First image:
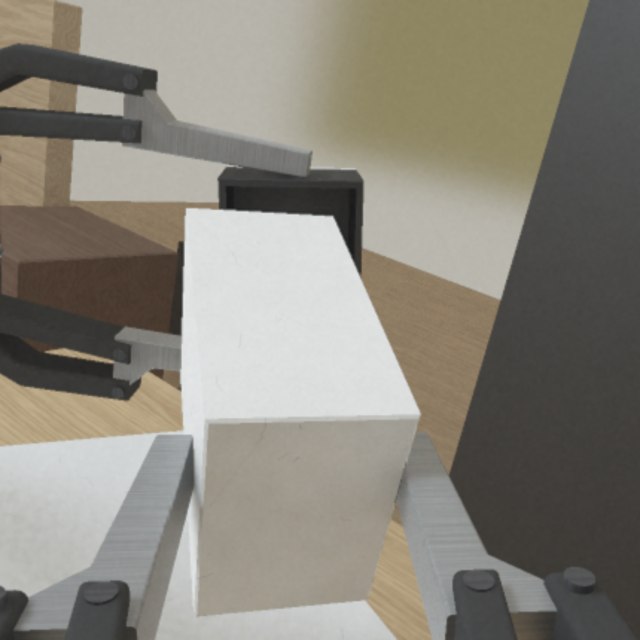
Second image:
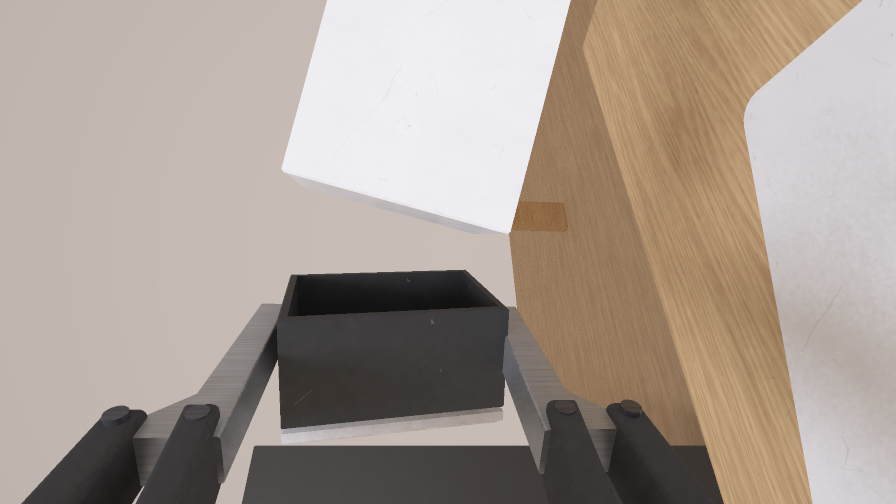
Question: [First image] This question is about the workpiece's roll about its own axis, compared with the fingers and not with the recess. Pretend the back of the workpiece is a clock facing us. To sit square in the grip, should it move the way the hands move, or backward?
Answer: It should move backward, 7°.
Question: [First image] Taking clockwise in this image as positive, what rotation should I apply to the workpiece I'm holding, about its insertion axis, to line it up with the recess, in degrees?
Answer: -6°
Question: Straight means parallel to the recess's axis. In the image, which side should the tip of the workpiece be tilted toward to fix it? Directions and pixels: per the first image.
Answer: Right
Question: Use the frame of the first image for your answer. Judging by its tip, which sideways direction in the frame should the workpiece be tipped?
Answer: Right
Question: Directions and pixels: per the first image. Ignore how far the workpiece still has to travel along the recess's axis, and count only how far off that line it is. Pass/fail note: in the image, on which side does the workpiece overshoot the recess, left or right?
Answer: Left
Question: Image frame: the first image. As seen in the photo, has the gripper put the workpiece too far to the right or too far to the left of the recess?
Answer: It has put it too far to the left.
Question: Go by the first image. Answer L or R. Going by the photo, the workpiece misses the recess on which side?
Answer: L
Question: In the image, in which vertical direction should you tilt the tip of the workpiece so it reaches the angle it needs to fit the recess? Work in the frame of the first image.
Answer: Down
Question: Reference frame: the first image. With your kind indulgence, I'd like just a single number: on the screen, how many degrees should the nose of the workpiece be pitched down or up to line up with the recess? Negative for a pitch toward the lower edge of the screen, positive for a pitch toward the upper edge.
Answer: -16°
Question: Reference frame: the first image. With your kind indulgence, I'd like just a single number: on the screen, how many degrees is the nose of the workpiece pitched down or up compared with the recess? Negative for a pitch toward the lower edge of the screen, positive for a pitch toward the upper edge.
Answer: +16°
